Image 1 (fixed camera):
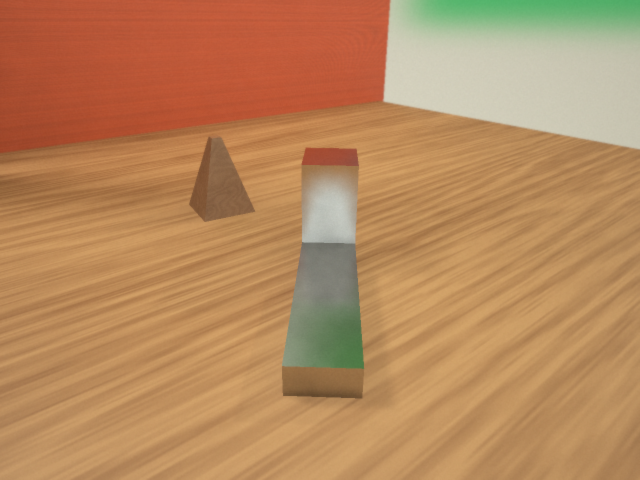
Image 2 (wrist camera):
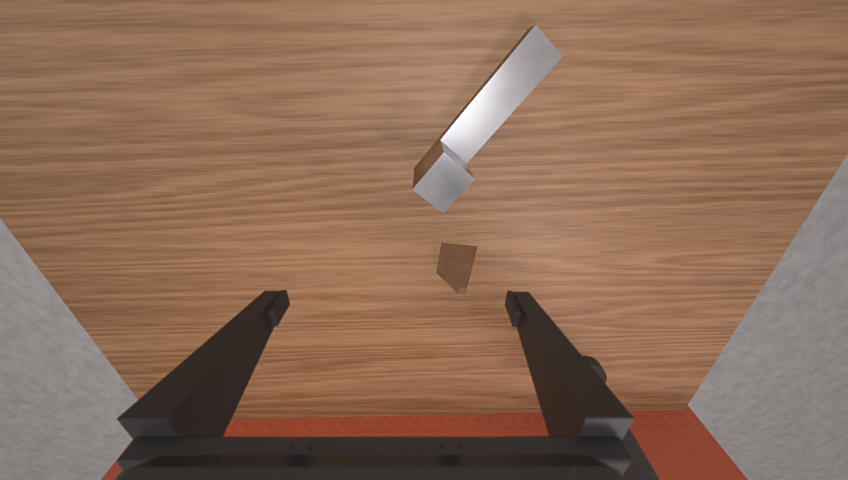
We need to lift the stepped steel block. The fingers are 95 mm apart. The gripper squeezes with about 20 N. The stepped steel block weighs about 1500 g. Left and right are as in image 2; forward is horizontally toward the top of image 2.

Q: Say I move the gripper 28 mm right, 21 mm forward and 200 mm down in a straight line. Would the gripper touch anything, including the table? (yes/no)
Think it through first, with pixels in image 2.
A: Path of the gripper's tip: (397, 297) to (439, 150)
Height above the table: 230 mm to 30 mm
Nothing is in the way.
Answer: no
